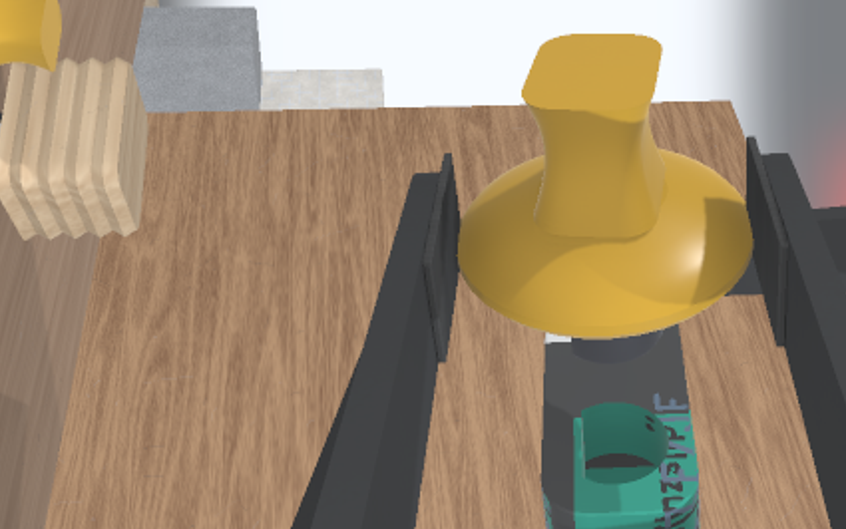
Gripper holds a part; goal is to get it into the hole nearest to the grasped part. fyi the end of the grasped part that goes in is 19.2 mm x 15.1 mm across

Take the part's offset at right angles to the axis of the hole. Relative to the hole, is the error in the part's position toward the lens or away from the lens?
Away from the lens
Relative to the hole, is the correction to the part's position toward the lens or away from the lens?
Toward the lens
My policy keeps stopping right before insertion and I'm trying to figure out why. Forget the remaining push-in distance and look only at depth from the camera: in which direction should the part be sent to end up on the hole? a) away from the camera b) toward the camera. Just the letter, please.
b
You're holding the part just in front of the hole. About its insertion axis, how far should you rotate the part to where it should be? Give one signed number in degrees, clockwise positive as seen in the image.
-9°
